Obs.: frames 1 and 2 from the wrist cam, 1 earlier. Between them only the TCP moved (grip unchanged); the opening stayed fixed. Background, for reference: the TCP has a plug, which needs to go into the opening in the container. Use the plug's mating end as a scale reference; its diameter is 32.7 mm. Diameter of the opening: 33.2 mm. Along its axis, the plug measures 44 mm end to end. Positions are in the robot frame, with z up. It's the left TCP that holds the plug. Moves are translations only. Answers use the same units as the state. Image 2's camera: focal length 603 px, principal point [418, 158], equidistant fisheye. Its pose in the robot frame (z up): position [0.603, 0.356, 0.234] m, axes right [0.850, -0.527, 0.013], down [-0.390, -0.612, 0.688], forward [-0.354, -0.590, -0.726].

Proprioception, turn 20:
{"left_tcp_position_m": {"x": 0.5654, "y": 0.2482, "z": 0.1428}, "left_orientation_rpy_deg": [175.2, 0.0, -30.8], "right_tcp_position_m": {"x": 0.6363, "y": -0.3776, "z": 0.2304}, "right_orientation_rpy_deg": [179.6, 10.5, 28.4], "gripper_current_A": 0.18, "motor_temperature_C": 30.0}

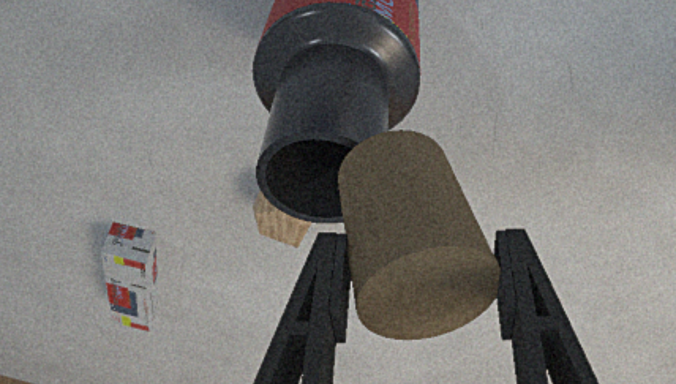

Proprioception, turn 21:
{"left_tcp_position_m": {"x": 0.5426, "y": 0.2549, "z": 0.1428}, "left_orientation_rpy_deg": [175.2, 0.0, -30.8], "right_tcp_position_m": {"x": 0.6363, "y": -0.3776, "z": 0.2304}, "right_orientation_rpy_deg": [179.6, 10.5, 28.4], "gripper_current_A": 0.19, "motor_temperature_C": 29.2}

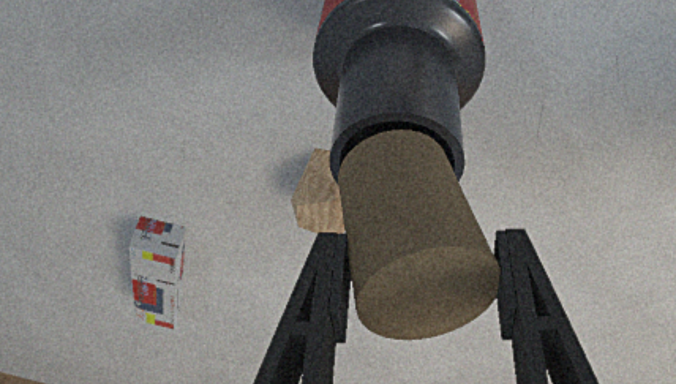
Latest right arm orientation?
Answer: [179.6, 10.5, 28.4]
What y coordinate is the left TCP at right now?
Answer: 0.2549 m
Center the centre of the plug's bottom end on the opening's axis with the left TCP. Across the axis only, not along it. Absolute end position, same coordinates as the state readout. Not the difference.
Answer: {"x": 0.5427, "y": 0.2532, "z": 0.1428}
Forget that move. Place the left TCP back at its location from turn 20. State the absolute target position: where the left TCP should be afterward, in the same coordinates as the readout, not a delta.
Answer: {"x": 0.5654, "y": 0.2482, "z": 0.1428}
